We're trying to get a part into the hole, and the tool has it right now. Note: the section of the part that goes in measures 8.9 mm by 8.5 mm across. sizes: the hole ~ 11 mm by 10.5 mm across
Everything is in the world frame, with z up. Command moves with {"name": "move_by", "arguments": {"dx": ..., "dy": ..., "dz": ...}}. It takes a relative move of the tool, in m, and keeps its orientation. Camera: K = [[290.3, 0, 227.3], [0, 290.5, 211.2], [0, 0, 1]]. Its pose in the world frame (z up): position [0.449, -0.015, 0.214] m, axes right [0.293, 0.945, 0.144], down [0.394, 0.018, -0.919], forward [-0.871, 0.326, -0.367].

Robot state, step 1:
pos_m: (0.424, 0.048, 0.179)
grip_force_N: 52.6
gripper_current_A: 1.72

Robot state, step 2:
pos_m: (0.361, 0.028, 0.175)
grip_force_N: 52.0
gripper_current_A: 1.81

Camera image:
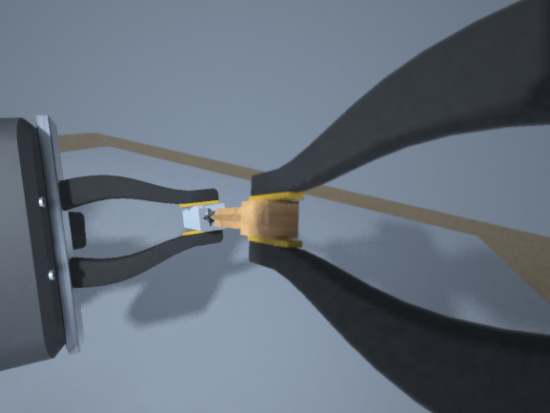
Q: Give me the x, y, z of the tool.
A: (0.361, 0.028, 0.175)

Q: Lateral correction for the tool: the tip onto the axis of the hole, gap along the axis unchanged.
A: {"name": "move_by", "arguments": {"dx": 0.000, "dy": 0.000, "dz": 0.000}}

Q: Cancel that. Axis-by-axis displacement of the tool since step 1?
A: (-0.063, -0.020, -0.004)
